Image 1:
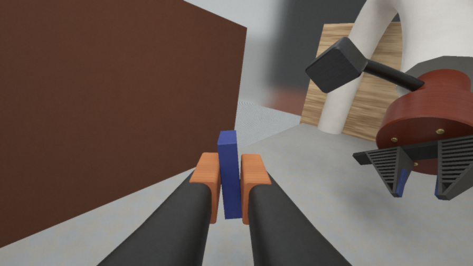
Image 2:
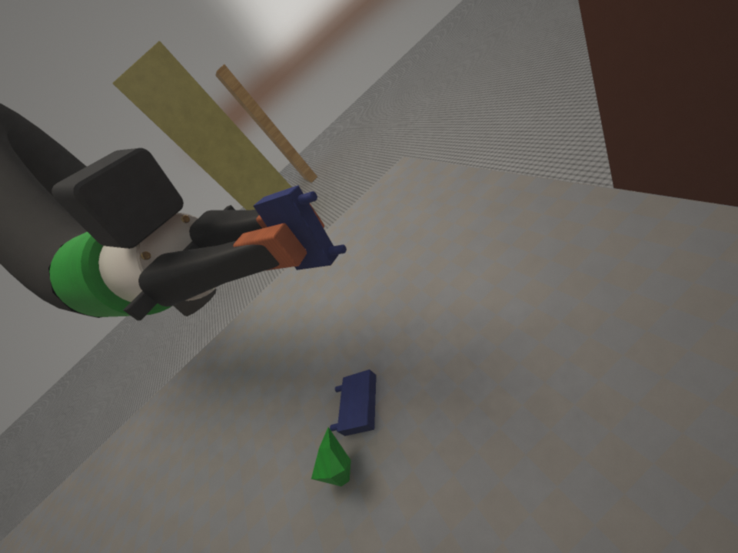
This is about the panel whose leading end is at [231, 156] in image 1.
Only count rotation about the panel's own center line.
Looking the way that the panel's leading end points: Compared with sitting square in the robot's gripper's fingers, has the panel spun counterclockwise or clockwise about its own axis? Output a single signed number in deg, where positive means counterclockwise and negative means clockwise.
6
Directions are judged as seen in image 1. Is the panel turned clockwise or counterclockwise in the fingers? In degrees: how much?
6° counterclockwise
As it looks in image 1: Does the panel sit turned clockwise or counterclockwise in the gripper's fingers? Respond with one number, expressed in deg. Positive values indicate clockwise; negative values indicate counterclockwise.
-6
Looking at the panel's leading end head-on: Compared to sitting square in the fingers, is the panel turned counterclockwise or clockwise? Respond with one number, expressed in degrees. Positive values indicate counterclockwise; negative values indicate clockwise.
-6
